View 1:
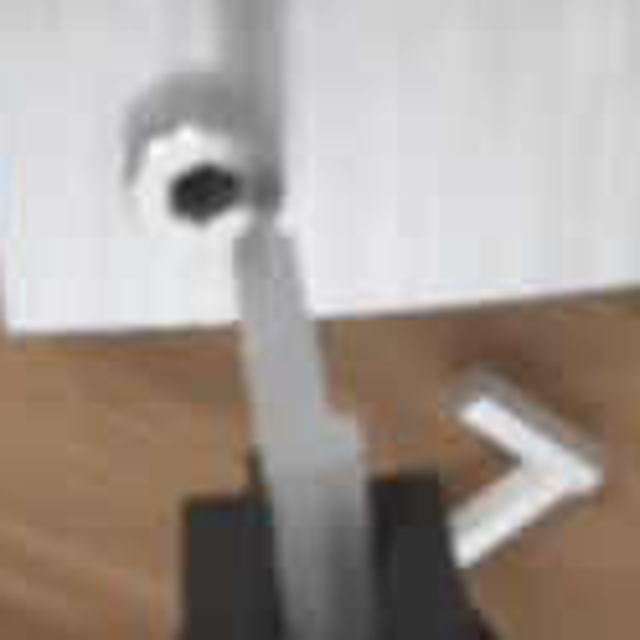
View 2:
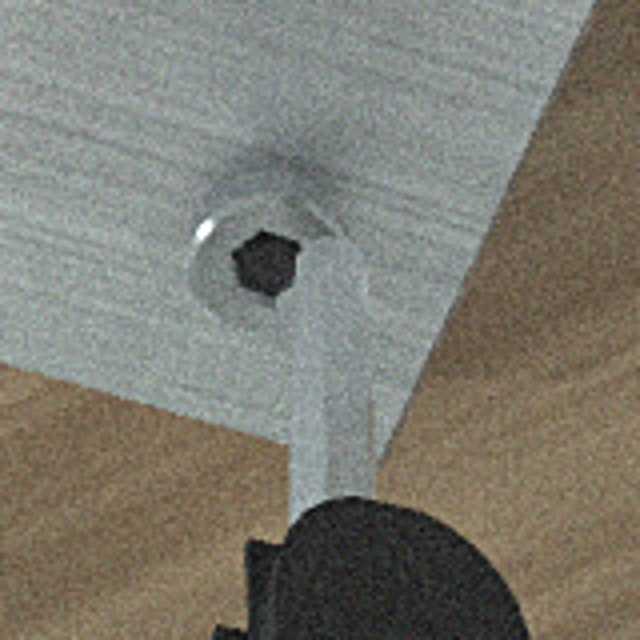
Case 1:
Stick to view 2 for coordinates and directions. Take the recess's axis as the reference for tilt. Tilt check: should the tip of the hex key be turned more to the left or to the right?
left

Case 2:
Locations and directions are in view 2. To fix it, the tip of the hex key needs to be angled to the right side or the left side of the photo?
It needs to be angled to the left side.

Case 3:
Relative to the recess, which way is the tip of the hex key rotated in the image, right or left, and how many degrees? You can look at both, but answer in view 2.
Right, 5 degrees

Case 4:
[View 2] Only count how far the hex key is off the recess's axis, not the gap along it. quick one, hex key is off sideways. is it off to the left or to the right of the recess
to the right

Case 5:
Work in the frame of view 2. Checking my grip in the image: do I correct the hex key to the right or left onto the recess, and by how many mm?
Left, 4 mm

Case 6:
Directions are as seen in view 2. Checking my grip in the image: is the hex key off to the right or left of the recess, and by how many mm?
Right, 4 mm

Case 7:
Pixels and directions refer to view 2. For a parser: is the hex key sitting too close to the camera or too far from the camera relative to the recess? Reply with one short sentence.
It is too close to the camera.

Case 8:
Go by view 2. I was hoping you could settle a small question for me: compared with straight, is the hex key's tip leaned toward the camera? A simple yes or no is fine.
No

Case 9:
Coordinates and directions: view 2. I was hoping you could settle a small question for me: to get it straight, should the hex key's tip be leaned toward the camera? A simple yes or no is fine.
Yes
